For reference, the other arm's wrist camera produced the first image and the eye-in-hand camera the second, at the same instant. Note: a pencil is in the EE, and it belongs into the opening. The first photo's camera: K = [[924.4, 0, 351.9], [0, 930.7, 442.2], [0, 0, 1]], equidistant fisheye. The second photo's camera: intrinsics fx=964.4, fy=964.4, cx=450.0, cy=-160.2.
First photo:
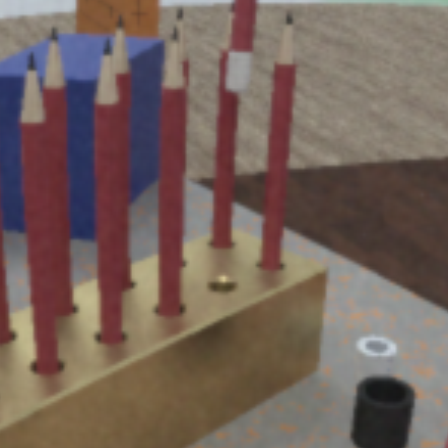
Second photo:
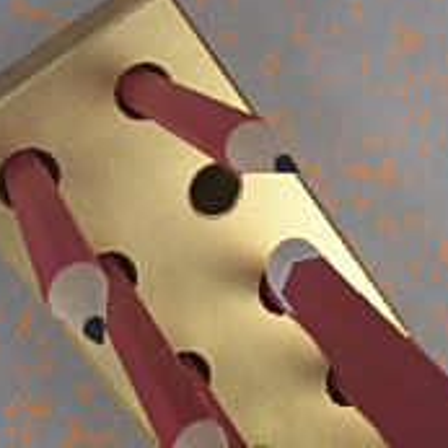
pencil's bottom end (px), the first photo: [236, 92]
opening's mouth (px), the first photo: [222, 285]
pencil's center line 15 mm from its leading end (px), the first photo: [240, 49]
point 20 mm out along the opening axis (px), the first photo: [224, 235]
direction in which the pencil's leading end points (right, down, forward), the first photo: [-0.12, 0.89, 0.44]
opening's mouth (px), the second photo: [215, 190]
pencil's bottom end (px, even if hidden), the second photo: [292, 265]
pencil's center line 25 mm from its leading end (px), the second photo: [326, 305]
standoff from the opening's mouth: 71.9 mm
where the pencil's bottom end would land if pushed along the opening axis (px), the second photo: [185, 179]
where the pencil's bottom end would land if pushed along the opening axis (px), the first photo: [227, 276]
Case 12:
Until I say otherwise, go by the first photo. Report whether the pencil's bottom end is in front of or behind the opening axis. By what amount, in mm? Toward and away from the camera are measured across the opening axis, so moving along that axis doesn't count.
7.1 mm behind
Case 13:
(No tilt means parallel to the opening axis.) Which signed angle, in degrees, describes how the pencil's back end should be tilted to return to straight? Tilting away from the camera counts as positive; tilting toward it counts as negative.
-9°
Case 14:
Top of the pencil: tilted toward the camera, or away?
Away
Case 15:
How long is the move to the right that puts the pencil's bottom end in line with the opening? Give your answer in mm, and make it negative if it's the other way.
-1.6
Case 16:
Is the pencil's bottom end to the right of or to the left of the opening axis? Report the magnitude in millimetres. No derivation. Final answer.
1.6 mm right
